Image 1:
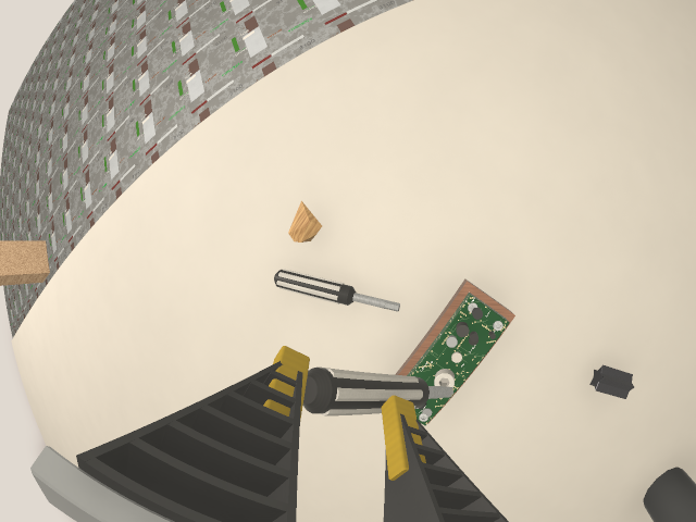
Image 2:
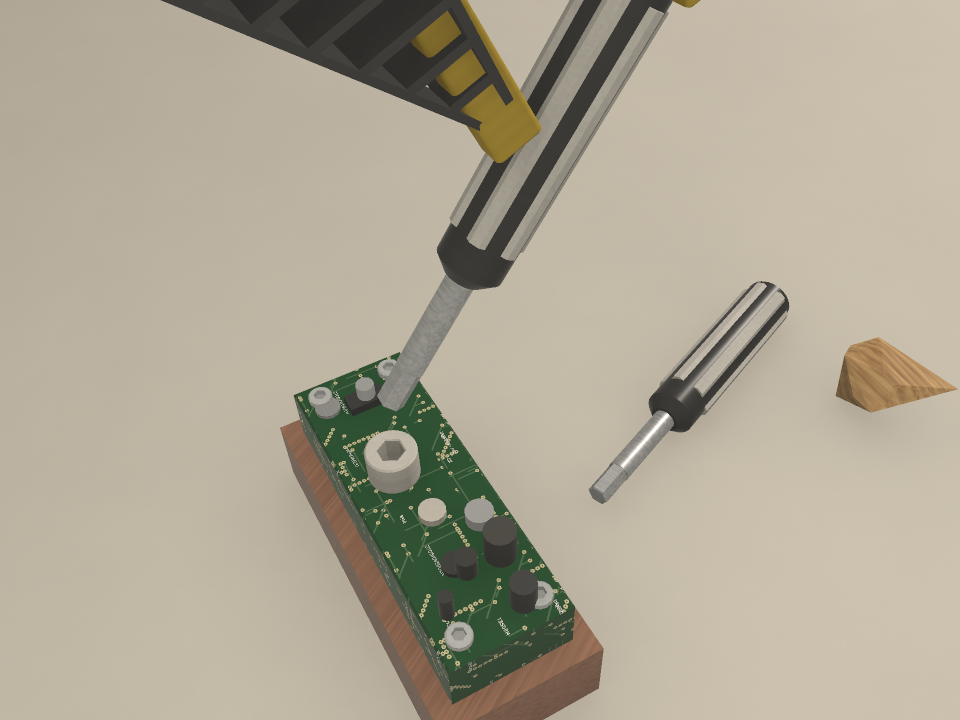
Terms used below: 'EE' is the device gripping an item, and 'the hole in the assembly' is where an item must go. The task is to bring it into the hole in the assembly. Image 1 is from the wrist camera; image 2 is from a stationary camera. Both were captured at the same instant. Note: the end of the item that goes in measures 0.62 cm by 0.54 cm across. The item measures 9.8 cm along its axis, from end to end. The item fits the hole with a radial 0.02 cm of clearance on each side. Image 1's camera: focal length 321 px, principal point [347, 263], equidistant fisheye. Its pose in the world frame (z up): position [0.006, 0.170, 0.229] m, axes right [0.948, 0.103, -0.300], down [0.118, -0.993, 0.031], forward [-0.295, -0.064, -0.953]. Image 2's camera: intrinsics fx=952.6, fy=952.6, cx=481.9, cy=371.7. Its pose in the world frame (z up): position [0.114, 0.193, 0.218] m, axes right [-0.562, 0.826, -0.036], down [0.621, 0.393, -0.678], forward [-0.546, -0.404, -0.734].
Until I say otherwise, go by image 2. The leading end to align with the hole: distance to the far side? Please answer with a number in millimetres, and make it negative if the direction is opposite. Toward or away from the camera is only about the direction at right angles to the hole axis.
4
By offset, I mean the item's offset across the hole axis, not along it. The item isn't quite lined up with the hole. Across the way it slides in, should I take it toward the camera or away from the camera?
away
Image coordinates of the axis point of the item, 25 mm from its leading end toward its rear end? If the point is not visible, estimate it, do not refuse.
[442, 310]
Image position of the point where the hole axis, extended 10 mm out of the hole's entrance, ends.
[385, 422]
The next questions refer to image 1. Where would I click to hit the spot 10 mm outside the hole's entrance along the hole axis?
[444, 389]
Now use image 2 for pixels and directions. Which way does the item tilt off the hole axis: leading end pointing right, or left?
Left
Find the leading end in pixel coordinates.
[389, 402]
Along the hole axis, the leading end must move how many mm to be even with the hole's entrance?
21 mm
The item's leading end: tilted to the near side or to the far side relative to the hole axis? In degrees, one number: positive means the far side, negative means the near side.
-8
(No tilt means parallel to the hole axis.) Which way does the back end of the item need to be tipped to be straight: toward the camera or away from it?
The back end needs to be tipped toward the camera.
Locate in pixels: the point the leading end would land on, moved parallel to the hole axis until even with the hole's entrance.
[399, 463]
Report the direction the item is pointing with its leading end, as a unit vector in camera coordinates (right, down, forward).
[-0.47, 0.74, 0.47]
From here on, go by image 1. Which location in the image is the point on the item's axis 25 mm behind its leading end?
[427, 392]
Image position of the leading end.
[448, 391]
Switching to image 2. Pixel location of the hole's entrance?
[390, 450]
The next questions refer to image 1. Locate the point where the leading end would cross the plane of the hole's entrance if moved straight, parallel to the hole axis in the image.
[449, 377]
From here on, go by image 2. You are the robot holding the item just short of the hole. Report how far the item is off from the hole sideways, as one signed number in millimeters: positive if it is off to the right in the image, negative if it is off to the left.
+2 mm
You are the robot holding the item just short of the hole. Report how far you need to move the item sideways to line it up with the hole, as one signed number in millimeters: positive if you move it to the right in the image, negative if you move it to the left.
-2 mm
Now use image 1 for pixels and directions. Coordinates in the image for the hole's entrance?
[444, 383]
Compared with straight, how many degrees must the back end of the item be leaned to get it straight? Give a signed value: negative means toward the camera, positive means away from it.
+23°
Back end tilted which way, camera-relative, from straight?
Toward the camera.
